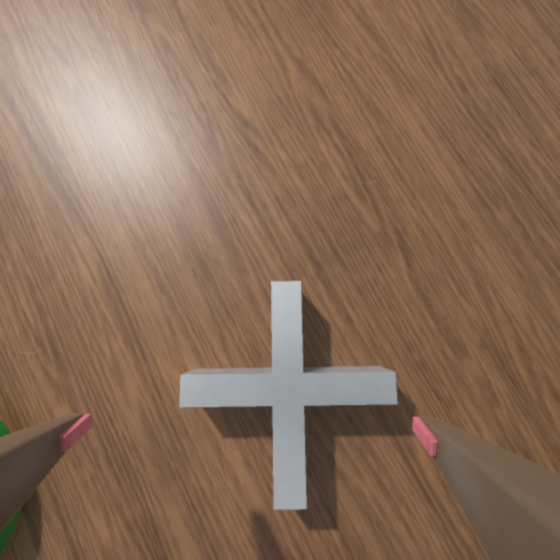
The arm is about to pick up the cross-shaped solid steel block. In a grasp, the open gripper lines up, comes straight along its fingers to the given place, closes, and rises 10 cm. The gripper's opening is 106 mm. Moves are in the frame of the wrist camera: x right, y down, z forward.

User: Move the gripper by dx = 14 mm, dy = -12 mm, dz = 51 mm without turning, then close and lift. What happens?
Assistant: The fingers miss it, and close on air.

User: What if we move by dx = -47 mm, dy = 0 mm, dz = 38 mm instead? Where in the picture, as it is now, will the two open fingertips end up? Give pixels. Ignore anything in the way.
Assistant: (37, 383) and (273, 385)

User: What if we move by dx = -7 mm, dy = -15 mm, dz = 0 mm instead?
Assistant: (70, 374) and (390, 377)

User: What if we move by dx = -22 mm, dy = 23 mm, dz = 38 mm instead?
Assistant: (92, 435) and (328, 437)

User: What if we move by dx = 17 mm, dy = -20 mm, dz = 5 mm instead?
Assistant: (148, 356) and (454, 359)
